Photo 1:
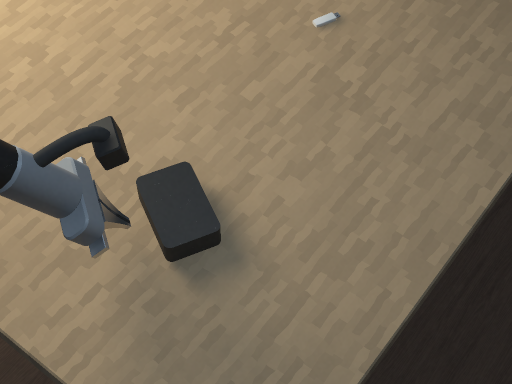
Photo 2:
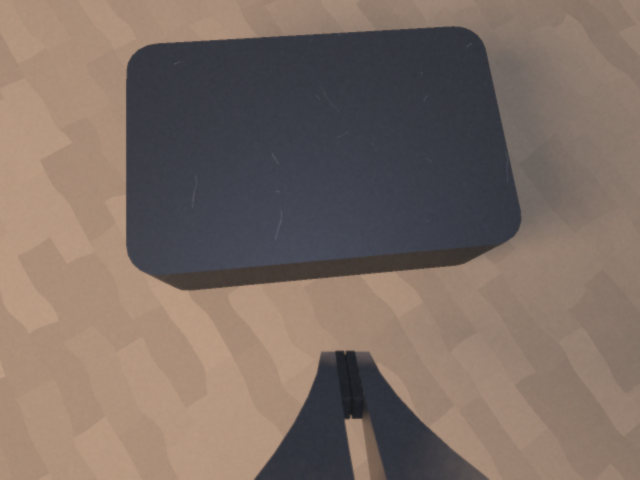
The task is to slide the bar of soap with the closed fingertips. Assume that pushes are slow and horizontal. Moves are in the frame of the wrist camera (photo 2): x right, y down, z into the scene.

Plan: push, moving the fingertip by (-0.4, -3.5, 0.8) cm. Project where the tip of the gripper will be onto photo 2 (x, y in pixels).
(324, 209)

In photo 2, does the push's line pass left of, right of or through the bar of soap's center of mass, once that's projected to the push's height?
Through it

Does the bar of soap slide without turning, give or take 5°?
Yes.
